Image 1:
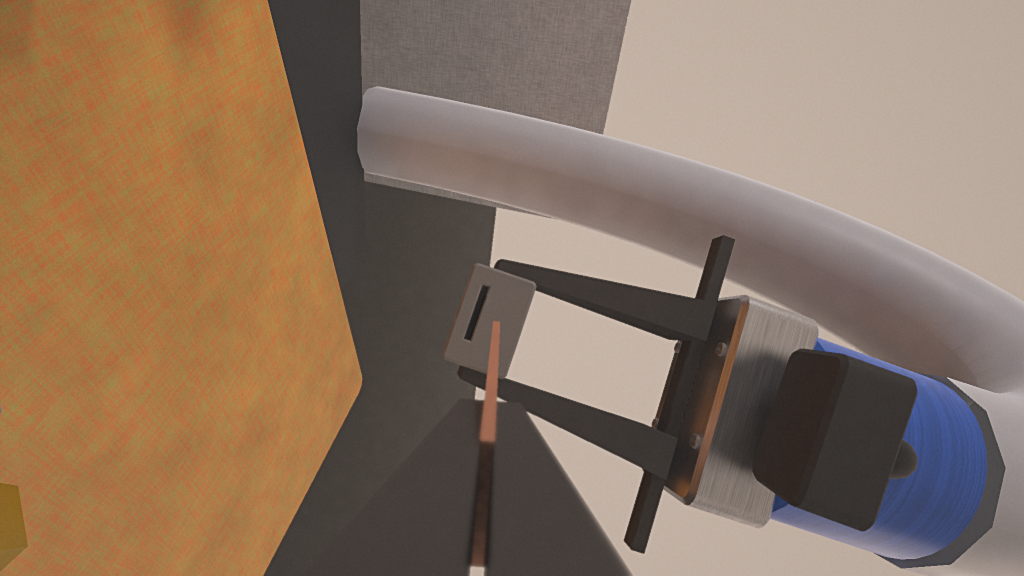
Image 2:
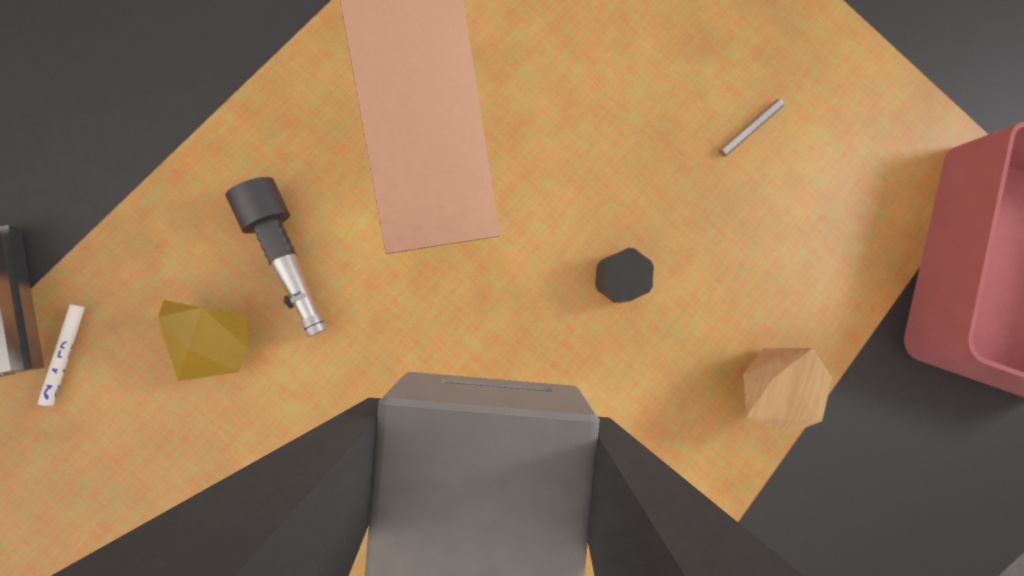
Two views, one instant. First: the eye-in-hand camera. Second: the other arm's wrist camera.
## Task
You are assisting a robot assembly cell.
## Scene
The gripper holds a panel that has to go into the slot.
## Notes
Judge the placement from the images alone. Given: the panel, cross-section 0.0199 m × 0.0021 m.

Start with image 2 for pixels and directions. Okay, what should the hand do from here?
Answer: Tilt the panel's tail end 14.2° right and 2.8° away from the camera, pivoting on its tip. Roll it 14.4° clockwise, as seen from its tail end. Move the panel 11.9 mm right and 10.0 mm away from the camera. Then push it straight in.
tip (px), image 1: [494, 353]
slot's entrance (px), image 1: [476, 312]
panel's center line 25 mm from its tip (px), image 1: [492, 377]
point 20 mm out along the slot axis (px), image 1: [474, 308]
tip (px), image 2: [443, 245]
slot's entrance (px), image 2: [497, 385]
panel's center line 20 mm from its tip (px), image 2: [424, 128]
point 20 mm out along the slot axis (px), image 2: [506, 282]
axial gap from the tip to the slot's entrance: 25.7 mm
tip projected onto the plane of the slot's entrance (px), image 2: [431, 392]
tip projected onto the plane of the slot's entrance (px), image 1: [494, 352]
